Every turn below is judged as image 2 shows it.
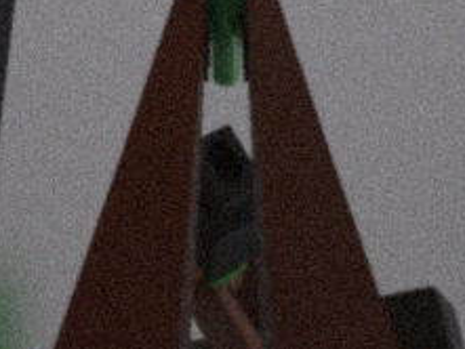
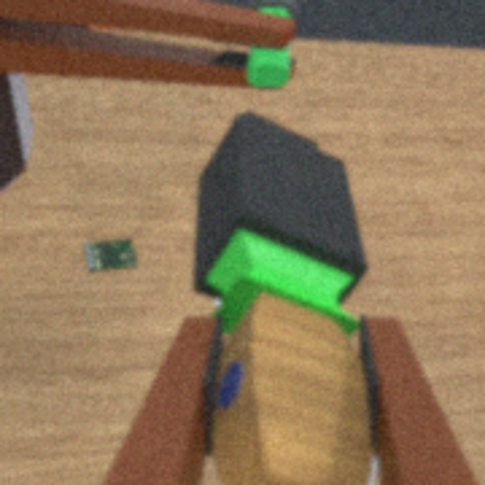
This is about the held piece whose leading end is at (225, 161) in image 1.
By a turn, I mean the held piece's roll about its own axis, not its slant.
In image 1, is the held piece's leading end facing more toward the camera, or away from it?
Toward

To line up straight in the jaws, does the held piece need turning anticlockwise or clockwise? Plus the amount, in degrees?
Anticlockwise, 30 degrees

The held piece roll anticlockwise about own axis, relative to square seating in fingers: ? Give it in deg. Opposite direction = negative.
-30
